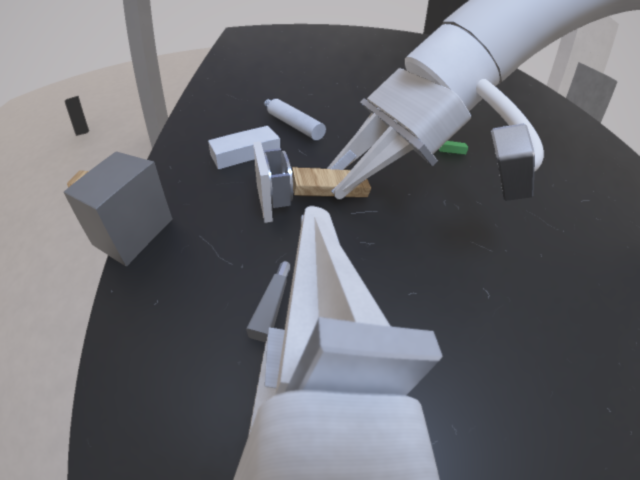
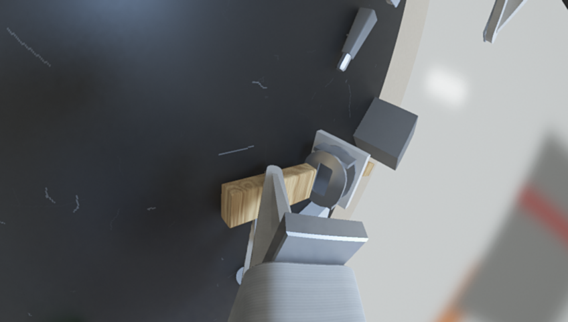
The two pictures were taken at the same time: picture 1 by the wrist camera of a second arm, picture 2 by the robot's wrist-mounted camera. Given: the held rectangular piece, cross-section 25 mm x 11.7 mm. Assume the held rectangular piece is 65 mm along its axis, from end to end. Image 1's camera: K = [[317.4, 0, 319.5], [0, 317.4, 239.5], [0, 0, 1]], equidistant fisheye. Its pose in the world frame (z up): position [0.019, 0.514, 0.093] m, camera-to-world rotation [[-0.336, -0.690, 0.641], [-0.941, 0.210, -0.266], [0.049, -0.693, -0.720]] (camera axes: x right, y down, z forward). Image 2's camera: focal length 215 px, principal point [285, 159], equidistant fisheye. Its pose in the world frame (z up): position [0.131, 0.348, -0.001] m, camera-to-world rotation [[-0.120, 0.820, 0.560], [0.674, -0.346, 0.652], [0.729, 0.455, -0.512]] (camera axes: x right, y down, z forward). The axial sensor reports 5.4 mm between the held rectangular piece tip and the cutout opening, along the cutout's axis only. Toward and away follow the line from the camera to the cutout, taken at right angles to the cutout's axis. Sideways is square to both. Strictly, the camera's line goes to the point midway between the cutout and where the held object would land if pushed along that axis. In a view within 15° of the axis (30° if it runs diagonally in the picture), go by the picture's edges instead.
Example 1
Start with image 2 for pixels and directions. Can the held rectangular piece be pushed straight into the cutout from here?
No. Tilt the held rectangular piece's rear end 8.8° down in the image, pivoting on its leading end. Twist it 3.3° clockwise, as seen from its rear end. Move the held rectangular piece 5.4 mm down in the image and 7.3 mm closer to the camera. Then guide it straight in.
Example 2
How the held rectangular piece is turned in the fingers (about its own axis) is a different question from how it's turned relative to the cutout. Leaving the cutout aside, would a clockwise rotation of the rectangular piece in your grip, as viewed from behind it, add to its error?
No
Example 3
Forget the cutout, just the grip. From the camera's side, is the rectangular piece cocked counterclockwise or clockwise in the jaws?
counterclockwise
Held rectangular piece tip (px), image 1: [293, 181]
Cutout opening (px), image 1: [287, 175]
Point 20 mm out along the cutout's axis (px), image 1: [311, 172]
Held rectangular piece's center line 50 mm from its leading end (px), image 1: [349, 183]
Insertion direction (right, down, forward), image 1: [-0.96, 0.16, -0.22]
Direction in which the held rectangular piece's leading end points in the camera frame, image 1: [-0.96, 0.01, -0.28]
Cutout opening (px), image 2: [321, 180]
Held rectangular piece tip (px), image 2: [307, 180]
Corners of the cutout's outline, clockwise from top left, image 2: [319, 162], [333, 170], [323, 197], [311, 189]
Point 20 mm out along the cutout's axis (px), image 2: [305, 191]
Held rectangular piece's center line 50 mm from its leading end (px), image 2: [248, 199]
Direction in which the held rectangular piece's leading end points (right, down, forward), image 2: [0.75, -0.16, 0.64]
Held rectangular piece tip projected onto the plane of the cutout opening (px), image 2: [311, 178]
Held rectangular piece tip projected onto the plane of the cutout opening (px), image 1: [287, 181]
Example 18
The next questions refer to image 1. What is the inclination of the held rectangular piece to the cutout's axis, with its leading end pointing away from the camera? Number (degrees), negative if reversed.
-1.8
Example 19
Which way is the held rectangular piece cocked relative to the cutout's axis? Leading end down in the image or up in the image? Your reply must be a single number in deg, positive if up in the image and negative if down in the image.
+8.7
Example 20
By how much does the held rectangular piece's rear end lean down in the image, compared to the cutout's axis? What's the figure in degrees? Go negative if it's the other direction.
+8.7
